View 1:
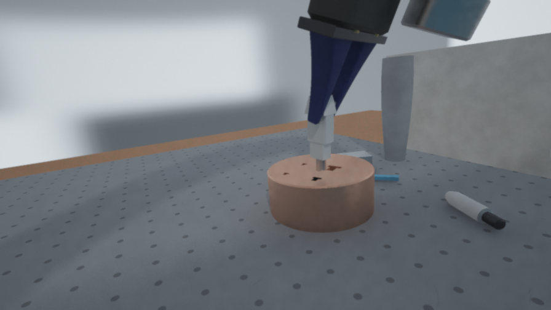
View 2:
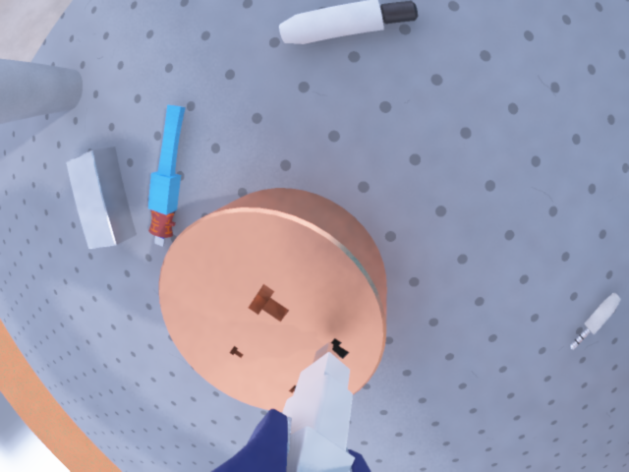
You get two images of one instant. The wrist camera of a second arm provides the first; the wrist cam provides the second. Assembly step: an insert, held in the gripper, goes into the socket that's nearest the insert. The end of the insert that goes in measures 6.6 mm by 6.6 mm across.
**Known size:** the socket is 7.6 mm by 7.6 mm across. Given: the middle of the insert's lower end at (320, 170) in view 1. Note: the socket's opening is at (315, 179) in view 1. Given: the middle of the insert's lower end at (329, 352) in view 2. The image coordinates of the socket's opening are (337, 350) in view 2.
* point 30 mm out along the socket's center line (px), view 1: (313, 142)
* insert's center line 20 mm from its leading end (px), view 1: (320, 145)
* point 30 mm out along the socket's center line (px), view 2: (322, 409)
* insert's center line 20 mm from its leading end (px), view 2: (320, 390)
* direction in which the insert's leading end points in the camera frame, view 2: [0.18, -0.28, 0.94]
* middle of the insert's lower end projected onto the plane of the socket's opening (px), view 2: (332, 341)
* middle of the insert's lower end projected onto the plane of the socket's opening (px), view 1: (320, 177)
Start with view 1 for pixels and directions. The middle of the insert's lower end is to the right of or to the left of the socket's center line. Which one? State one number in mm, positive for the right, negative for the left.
3.9
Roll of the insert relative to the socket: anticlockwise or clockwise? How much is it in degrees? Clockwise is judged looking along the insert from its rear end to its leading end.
10 deg clockwise
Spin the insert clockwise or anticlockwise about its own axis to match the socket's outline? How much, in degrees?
10 deg anticlockwise
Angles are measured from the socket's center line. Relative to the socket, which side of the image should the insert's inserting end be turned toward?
Right
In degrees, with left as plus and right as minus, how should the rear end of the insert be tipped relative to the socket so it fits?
+2°
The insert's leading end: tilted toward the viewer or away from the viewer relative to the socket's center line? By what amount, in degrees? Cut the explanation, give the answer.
2 deg away
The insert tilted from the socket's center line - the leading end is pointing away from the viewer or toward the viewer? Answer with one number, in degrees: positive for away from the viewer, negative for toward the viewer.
2
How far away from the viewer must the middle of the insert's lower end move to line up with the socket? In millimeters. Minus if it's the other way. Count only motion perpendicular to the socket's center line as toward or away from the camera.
-2.2
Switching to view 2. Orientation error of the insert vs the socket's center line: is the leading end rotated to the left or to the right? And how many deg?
2 deg left
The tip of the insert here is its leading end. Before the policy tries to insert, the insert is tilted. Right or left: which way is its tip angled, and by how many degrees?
Left, 2 degrees
